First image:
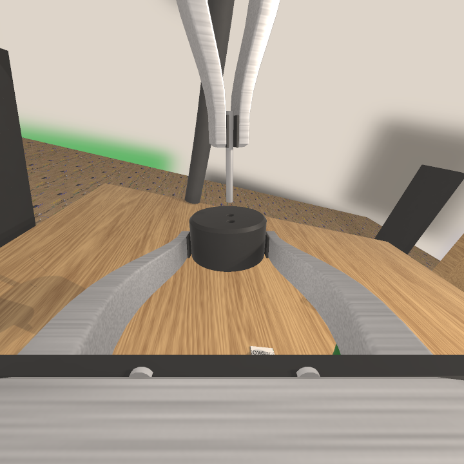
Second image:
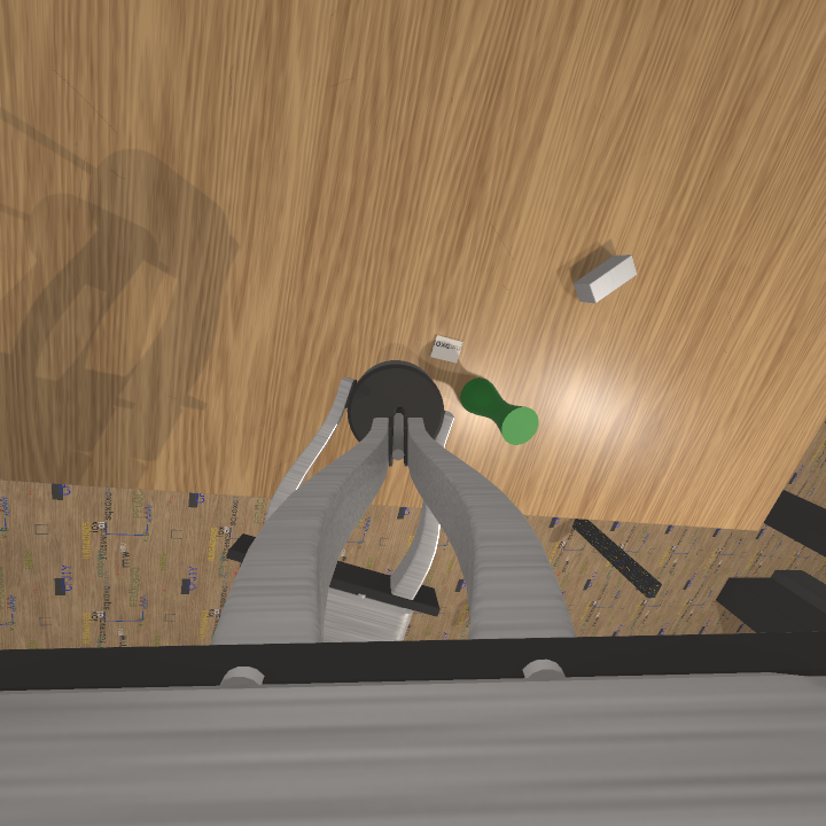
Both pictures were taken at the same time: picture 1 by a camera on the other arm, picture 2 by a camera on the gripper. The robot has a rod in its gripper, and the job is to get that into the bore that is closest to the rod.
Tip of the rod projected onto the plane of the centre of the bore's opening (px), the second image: (398, 412)
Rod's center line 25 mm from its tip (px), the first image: (229, 164)
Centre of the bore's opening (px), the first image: (230, 215)
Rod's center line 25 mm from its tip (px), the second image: (398, 431)
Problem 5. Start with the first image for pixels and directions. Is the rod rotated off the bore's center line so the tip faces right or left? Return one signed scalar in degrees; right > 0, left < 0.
0
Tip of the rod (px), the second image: (398, 416)
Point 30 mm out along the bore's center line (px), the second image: (400, 425)
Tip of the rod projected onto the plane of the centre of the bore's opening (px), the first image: (229, 215)
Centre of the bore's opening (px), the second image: (399, 411)
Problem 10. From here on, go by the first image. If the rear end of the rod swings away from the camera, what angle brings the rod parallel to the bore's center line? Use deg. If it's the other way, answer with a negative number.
2
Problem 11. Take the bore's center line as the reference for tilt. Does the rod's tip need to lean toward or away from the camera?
It needs to lean toward the camera.
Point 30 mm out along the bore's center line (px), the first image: (230, 172)
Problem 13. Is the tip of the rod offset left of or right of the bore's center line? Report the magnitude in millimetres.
0 mm
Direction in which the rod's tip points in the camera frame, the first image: [0.00, 0.91, 0.42]
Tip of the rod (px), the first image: (229, 201)
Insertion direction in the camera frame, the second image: [-0.04, -0.21, 0.98]
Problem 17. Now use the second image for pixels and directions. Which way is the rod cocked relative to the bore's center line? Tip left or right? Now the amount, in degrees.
1° right
